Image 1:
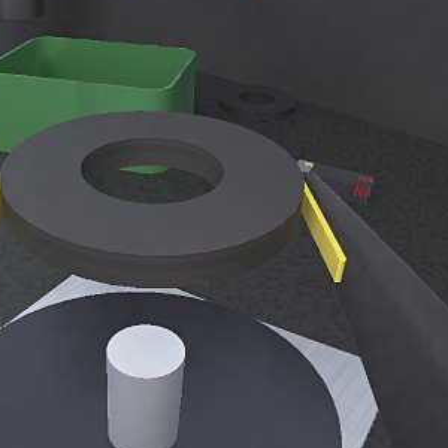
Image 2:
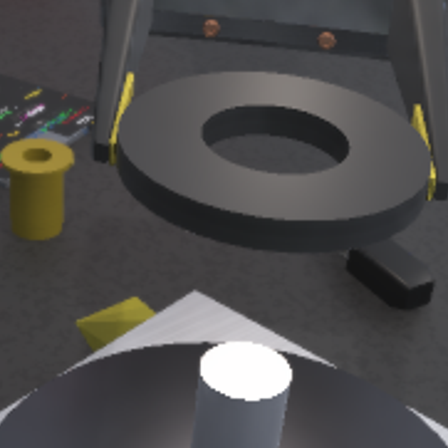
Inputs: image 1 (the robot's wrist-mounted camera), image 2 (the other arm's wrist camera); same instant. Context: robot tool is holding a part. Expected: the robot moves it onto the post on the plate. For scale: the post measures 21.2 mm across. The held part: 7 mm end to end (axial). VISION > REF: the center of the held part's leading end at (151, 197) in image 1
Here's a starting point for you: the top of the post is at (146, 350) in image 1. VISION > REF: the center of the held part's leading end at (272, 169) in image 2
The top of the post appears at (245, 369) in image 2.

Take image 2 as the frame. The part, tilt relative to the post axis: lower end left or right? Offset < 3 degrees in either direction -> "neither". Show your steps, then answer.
Lower end at (272, 169)
10 mm back along its center line: (277, 126)
If it were straight, that would be at (277, 126)
The difference has a component of 0.2 px left
At about 4.87 px/mm, that's 0.2 / 4.87 = 0.0 mm
Its tail end leans asin(0.0 / 10) = 0° that way
=> neither
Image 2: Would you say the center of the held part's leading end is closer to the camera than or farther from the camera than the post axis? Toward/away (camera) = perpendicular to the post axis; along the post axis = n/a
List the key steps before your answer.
Image 2: lower end at (272, 169), post at (245, 369)
Image 1: lower end at (151, 197), post at (146, 350)
Let g be the gap along the axis, d the offset away from image 2's camera, and s the offset to the right in image 2
s ≈ 0.0 mm
In image 2 it looks 42.4 mm out along the axis: 0.79 g + 0.61 d = 42.4
In image 1 it looks 33.5 mm out along the axis: 0.72 g - 0.7 d - 0.01 s = 33.5
Solving: g = 50.5 mm, d = 4.1 mm
=> Farther
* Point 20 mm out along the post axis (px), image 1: (148, 293)
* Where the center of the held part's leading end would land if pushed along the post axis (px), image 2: (247, 359)
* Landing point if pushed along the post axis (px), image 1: (145, 360)
